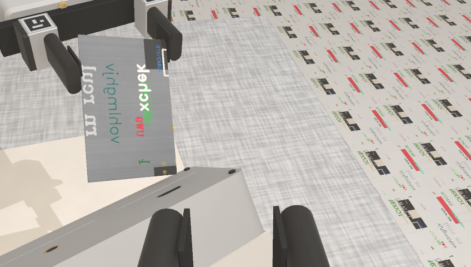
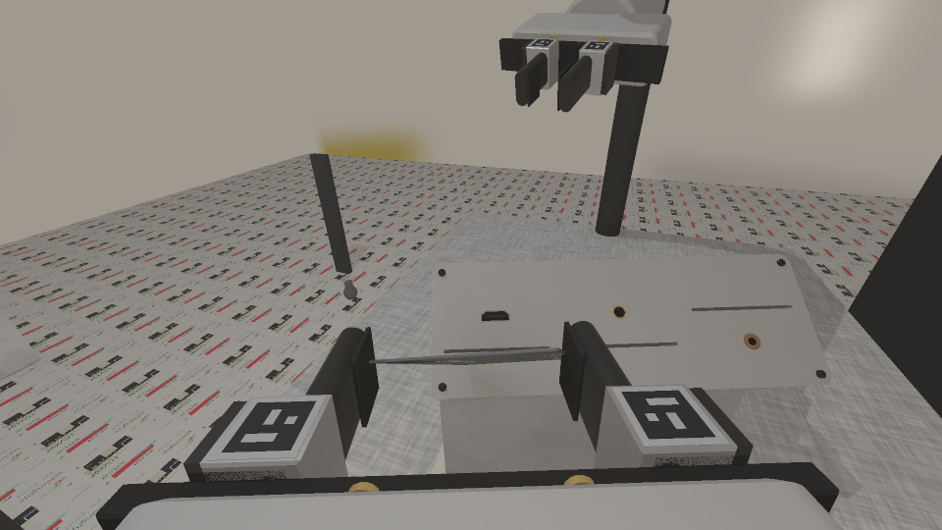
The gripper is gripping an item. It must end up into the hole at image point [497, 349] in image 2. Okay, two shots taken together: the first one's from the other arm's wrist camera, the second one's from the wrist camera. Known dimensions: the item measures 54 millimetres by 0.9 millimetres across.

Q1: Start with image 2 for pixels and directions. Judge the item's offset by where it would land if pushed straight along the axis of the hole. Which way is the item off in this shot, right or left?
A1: It's off to the right.
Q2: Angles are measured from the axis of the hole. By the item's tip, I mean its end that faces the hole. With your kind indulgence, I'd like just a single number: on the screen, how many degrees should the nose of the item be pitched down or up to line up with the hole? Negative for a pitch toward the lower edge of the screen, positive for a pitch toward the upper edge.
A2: -5°
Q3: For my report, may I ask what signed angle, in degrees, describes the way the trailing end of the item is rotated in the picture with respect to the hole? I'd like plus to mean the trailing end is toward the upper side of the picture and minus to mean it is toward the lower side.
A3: -5°
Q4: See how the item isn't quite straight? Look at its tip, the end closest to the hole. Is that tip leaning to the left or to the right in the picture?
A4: Right
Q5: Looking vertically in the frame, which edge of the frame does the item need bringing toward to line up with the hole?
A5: The top edge
